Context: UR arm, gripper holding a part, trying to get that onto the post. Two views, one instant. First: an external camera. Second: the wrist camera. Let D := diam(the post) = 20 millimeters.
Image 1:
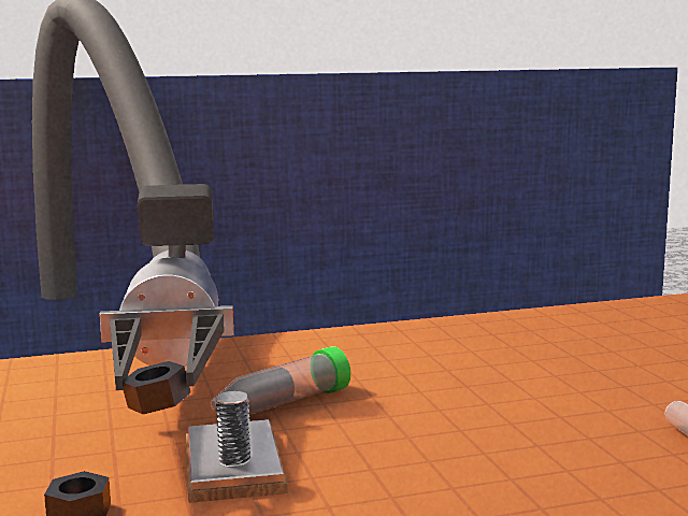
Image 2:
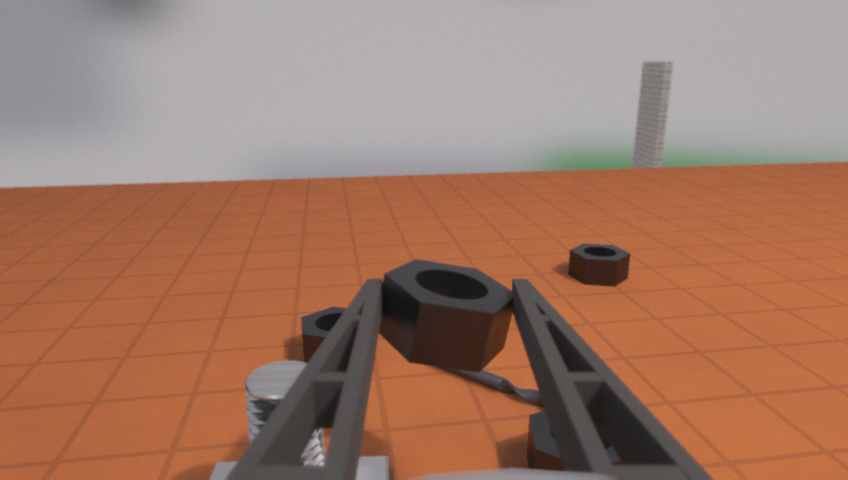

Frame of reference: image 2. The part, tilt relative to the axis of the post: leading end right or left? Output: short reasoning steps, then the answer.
Leading end at (439, 339)
10 mm back along its center line: (446, 307)
If it were straight, that would be at (440, 306)
The difference has a component of 6.5 px right
At about 3.6 px/mm, that's 6.5 / 3.6 = 1.8 mm
Its top leans asin(1.8 / 10) = 10° that way, so its leading end points left
So: Left
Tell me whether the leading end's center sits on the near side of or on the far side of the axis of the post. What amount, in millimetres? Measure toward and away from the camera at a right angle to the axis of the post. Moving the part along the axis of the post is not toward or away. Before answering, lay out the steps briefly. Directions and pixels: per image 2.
Image 2: leading end at (439, 339), post at (282, 377)
Image 1: leading end at (159, 400), post at (232, 396)
Let g be the gap along the axis, d the offset away from image 2's camera, and s the offset to the right in image 2
s ≈ 42.8 mm
In image 2 it looks 4.7 mm out along the axis: 0.87 g + 0.48 d - 0.07 s = 4.7
In image 1 it looks 0.1 mm out along the axis: 0.93 g - 0.36 d - 0.04 s = 0.1
Solving: g = 4.8 mm, d = 7.3 mm
So: Far side, 7.3 mm
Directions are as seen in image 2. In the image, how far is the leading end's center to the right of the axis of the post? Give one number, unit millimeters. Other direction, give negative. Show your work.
Leading end at (439, 339), post at (282, 377)
Gap along the axis ≈ 4.7 mm
Pushed straight on, it lands at (439, 354)
Its miss has a component of 157.9 px right
Scale that way ≈ 3.69 px/mm
Offset = 157.9 / 3.69 = 42.8 mm
So: 42.8
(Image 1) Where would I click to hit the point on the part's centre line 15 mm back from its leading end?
(153, 376)
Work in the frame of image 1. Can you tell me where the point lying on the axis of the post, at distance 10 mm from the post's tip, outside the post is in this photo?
(231, 380)
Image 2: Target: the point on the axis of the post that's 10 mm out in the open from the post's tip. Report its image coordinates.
(279, 342)
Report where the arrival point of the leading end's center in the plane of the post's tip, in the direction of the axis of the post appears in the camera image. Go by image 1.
(160, 408)
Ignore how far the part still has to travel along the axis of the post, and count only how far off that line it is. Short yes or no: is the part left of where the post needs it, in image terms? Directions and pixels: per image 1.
Yes
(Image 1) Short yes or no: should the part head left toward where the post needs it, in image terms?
No
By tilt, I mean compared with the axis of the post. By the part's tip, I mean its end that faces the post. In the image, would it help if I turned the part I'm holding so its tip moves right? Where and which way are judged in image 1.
No
